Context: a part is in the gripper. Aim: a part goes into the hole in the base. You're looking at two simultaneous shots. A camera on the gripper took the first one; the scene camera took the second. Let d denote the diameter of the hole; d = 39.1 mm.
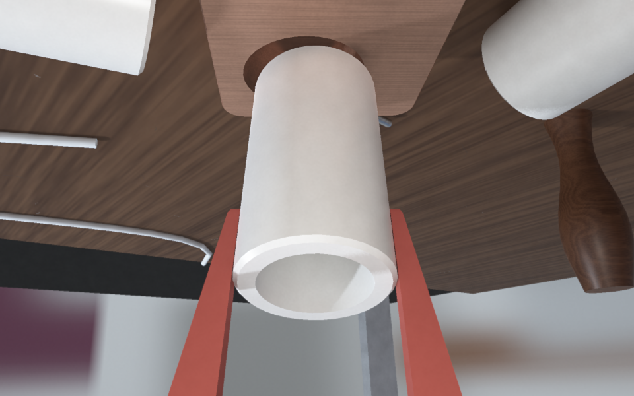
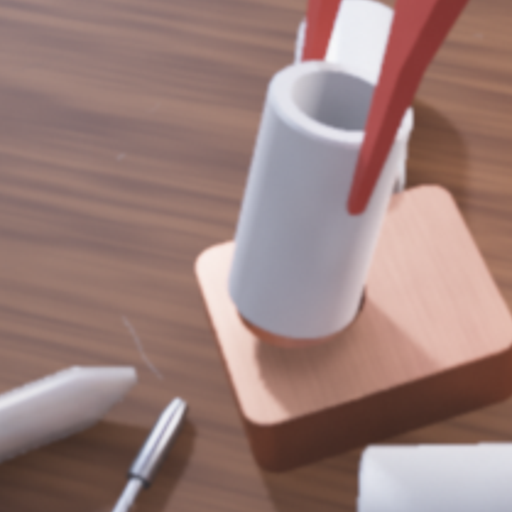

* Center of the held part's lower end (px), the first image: [315, 97]
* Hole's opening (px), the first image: [304, 75]
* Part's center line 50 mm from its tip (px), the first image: [315, 221]
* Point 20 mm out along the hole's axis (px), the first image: [306, 130]
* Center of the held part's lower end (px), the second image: [292, 291]
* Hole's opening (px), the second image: [300, 295]
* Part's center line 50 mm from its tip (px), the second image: [327, 156]
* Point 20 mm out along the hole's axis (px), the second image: [292, 251]
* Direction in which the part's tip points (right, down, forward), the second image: [-0.24, 0.77, 0.59]
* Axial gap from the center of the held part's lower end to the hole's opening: 7 mm
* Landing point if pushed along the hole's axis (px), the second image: [294, 306]
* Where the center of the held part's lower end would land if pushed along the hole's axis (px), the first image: [314, 80]

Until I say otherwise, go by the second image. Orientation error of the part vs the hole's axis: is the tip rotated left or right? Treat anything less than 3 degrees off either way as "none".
Left

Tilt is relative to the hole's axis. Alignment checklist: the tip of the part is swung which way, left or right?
left

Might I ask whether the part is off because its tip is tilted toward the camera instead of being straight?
Yes

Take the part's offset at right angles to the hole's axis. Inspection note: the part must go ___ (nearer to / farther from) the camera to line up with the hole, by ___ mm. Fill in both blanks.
Farther from, 4 mm

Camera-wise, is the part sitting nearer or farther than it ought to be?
nearer

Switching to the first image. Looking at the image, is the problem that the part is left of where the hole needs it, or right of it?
It's right of it.
